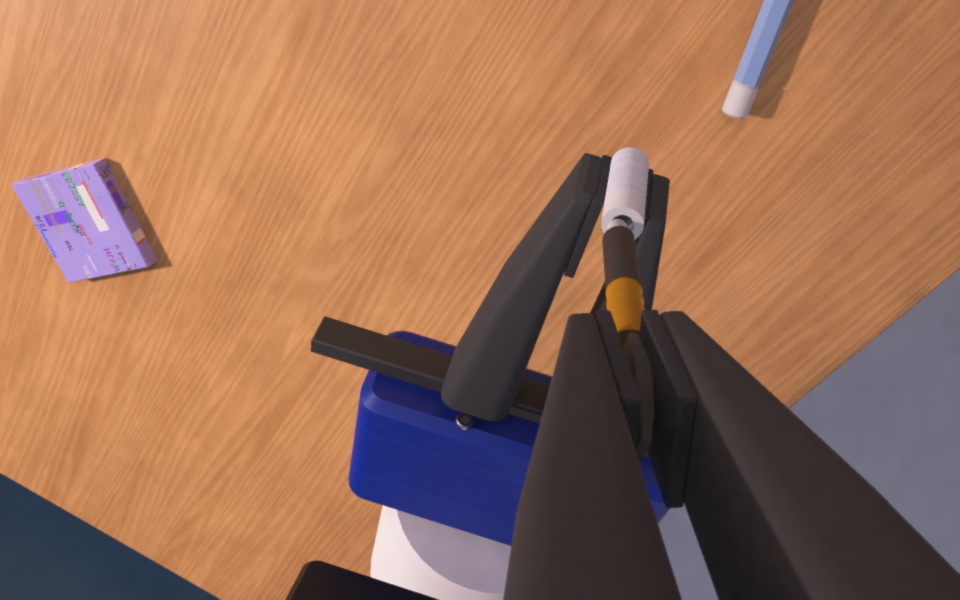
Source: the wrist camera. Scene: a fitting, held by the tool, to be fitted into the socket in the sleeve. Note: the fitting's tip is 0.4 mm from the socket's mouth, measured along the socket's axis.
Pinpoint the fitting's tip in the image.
(616, 227)

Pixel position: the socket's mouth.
(622, 224)

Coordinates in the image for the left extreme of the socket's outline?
(611, 223)

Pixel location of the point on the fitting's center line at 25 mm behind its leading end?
(624, 298)

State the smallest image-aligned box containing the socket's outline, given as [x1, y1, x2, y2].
[611, 215, 633, 234]

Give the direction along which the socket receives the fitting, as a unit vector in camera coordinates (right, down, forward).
[0.21, -0.62, 0.76]

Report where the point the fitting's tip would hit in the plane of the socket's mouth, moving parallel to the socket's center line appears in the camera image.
(617, 225)

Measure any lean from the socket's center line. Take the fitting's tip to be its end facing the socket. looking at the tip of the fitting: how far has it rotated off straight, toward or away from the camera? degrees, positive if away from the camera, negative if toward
+5.9°

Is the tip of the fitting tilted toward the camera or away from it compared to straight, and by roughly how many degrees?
Away from the camera, 5.9°

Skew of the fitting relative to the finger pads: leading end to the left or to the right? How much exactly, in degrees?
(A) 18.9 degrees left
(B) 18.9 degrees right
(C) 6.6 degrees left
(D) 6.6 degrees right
D

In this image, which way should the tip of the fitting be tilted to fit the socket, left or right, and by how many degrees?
Right, 6.3 degrees

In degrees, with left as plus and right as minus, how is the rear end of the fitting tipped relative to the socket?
-6.3°

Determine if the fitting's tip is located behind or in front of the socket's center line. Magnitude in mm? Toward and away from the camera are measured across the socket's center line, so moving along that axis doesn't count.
0 mm
